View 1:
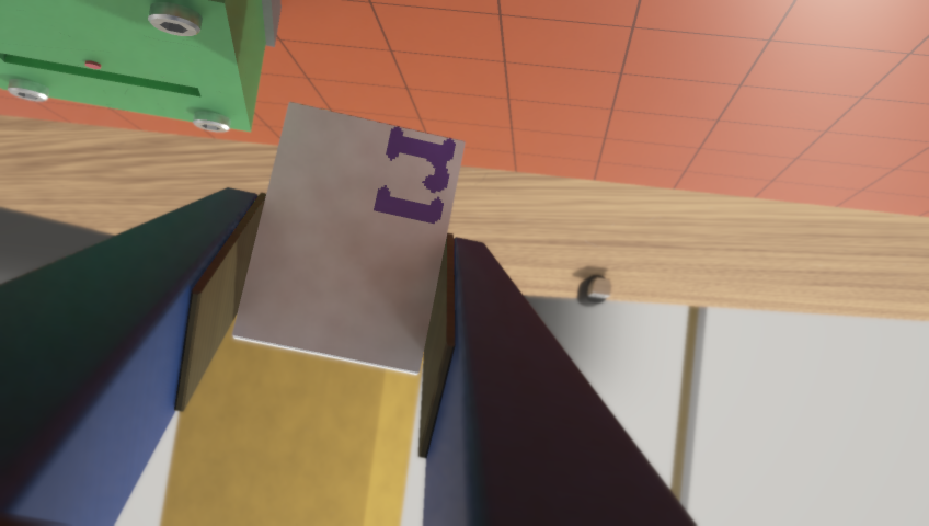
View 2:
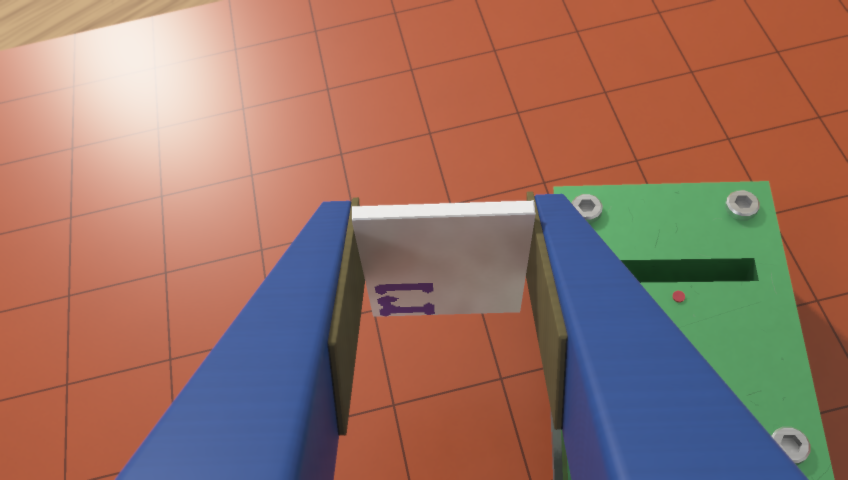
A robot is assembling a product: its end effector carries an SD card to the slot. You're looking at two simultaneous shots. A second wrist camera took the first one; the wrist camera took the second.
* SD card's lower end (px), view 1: (378, 123)
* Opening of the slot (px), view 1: (101, 75)
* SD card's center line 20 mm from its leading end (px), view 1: (346, 265)
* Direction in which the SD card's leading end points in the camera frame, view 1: [0.18, -0.96, 0.21]
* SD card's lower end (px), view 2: (446, 309)
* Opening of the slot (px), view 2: (674, 270)
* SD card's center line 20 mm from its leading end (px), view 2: (444, 252)
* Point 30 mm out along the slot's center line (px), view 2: (706, 159)
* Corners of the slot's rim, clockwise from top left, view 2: (593, 260), (754, 258), (758, 281), (595, 283)
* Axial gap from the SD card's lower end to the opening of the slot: 2 mm
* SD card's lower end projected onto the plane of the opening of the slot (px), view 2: (447, 314)
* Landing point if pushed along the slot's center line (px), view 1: (380, 108)
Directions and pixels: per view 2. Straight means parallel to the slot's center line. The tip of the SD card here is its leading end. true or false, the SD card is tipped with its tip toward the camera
false
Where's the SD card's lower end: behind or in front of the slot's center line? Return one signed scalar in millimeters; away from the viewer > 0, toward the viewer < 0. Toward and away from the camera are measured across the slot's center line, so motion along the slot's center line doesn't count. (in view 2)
-12
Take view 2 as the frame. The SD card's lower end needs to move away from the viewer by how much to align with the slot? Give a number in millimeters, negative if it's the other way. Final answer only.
+12
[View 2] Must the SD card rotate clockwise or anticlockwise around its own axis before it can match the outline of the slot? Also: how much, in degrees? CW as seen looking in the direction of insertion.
Clockwise, 3°
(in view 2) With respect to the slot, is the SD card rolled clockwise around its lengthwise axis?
No
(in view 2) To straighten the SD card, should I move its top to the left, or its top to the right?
Top to the left
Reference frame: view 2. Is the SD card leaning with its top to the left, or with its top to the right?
Top to the right
